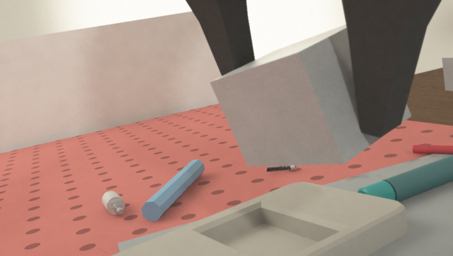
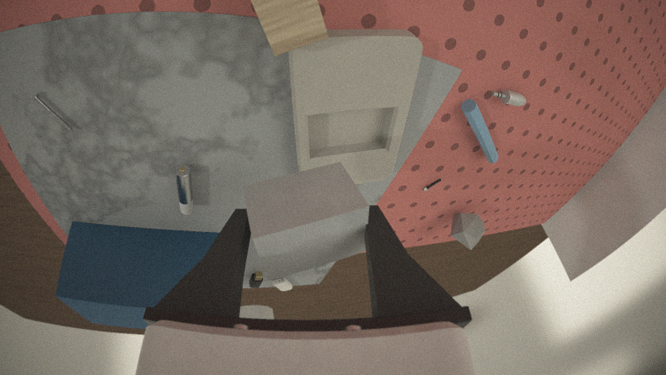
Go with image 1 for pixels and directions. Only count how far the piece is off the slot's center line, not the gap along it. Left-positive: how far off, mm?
-25 mm
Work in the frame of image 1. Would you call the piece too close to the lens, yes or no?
Yes
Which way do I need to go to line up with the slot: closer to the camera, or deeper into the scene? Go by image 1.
Deeper into the scene.
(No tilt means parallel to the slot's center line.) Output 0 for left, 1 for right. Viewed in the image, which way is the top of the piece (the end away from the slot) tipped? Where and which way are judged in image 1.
0
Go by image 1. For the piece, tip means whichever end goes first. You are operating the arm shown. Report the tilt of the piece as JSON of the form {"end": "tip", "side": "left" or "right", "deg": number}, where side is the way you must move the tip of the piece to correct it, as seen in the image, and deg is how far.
{"end": "tip", "side": "left", "deg": 14}
